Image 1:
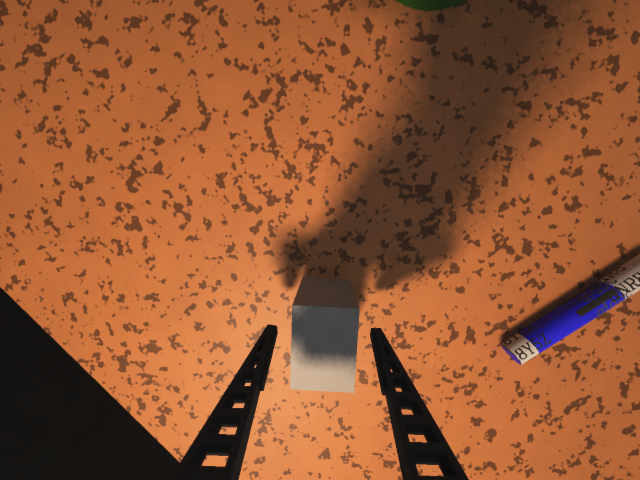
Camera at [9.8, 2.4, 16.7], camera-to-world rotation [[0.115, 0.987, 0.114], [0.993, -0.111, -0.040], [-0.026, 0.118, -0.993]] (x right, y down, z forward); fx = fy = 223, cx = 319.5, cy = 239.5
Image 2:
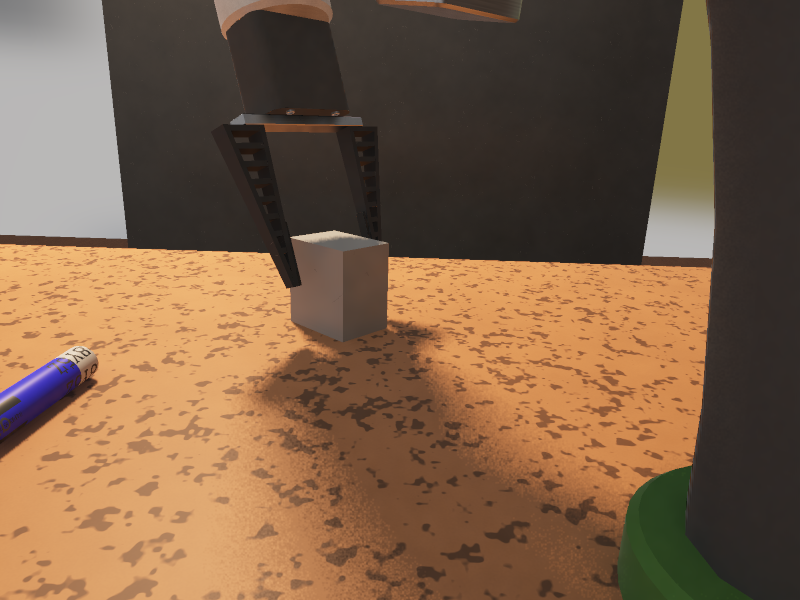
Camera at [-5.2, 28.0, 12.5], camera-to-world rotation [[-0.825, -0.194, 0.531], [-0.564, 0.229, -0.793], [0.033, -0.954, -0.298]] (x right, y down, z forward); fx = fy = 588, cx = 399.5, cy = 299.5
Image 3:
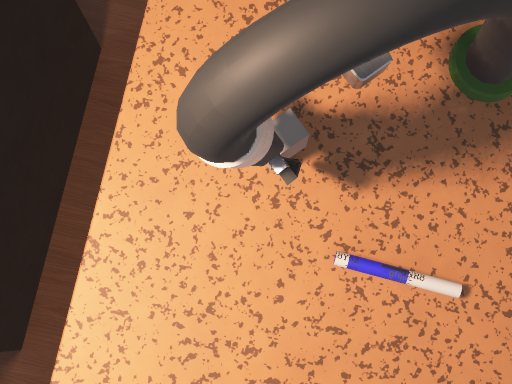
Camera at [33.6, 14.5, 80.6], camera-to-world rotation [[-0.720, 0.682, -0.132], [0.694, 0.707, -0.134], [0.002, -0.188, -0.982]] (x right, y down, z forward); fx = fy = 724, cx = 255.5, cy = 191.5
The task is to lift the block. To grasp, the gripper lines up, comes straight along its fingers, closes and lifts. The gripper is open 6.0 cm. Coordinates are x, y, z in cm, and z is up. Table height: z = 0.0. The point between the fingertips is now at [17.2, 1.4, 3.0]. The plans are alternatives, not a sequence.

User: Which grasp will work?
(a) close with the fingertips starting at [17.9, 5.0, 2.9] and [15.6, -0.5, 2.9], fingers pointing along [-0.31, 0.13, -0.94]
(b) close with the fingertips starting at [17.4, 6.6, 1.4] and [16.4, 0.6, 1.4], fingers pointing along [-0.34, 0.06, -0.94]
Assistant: (a)

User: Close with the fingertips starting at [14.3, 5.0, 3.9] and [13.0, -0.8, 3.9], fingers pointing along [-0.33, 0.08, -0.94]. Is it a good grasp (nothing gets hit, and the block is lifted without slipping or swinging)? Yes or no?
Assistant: No

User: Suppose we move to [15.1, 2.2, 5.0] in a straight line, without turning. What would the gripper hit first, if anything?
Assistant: Nothing

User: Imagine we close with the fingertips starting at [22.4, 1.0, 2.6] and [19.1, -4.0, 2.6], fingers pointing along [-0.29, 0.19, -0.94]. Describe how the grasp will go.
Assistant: The fingers miss it, and close on air.

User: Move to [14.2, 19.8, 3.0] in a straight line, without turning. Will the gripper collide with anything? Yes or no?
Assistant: Yes

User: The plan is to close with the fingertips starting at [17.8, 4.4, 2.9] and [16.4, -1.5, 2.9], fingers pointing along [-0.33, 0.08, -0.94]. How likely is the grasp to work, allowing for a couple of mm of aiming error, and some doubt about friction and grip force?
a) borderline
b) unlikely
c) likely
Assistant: c

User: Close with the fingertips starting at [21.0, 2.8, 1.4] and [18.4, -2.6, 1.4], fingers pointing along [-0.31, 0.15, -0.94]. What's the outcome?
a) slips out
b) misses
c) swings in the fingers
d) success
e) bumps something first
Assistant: a

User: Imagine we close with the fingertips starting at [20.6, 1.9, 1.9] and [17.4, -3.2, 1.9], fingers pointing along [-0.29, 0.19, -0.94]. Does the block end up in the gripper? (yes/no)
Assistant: no

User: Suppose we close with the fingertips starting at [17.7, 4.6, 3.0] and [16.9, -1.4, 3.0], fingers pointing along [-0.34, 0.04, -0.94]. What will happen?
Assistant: It's held firmly, and lifts cleanly.

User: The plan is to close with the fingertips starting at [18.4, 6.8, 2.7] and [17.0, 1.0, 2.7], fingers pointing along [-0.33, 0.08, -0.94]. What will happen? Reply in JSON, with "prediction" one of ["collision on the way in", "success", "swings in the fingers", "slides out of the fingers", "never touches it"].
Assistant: {"prediction": "collision on the way in"}
